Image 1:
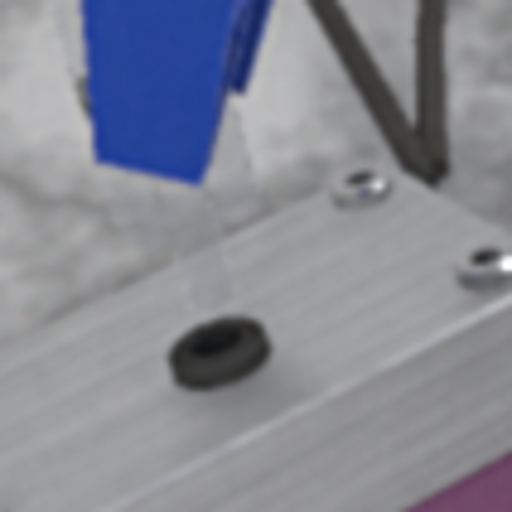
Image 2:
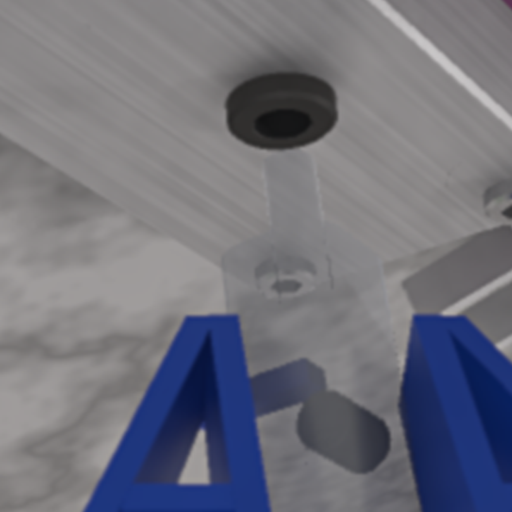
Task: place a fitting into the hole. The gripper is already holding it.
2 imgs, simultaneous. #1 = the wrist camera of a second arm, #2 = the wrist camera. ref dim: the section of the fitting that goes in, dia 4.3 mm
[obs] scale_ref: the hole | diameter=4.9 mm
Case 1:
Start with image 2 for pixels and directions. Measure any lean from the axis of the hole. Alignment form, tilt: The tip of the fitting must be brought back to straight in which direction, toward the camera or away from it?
The tip must be brought back 3° toward the camera.
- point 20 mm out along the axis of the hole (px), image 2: (301, 340)
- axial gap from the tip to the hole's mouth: 4 mm
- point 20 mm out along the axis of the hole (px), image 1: (150, 153)
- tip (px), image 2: (288, 162)
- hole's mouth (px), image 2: (282, 124)

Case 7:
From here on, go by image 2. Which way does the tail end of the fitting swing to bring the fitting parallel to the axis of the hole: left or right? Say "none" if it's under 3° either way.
none

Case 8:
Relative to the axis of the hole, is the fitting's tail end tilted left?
no
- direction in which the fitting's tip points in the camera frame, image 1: [0.16, 0.87, 0.47]
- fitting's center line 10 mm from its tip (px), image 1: (186, 206)
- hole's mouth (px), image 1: (215, 341)
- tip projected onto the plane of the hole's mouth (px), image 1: (226, 340)
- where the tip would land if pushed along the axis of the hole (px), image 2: (284, 118)
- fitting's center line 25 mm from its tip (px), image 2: (325, 441)
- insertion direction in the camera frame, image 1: [0.22, 0.87, 0.43]
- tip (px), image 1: (212, 299)

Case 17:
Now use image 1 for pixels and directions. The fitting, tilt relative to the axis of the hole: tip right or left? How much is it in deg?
left, 3°
